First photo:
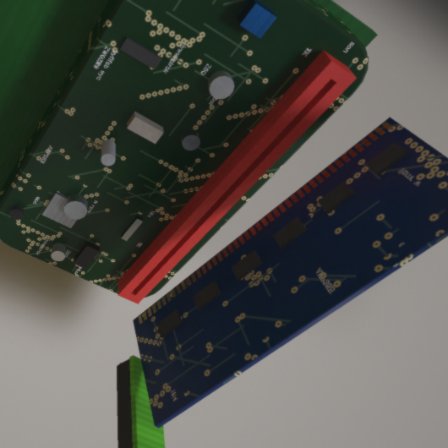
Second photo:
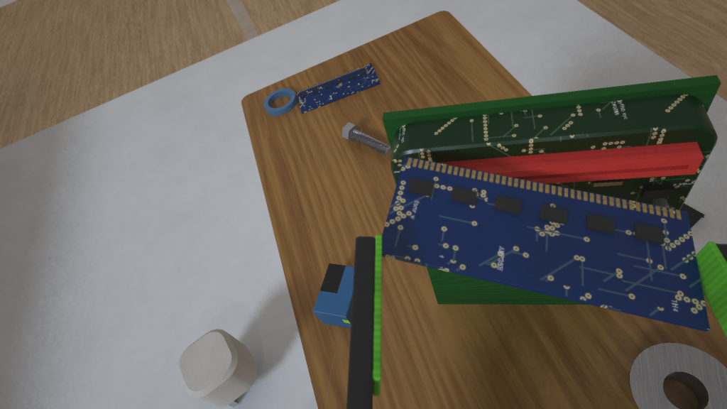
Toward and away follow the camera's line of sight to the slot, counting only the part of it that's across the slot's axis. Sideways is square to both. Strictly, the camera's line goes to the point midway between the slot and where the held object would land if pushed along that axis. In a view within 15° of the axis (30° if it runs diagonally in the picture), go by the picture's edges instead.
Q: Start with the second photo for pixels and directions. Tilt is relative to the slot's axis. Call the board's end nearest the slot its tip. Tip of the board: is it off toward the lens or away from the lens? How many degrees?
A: Away from the lens, 4°
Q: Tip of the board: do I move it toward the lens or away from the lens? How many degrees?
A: Toward the lens, 4°
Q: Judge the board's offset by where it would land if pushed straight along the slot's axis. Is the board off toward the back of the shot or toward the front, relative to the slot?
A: Toward the front
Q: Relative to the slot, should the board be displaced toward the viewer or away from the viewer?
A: Away from the viewer
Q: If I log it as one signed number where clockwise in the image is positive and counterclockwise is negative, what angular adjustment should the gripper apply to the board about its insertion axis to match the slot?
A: -14°
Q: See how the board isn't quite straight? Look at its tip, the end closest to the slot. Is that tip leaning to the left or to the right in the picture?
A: Right
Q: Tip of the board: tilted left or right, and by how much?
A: Right by 8°
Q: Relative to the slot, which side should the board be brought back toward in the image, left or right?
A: Right
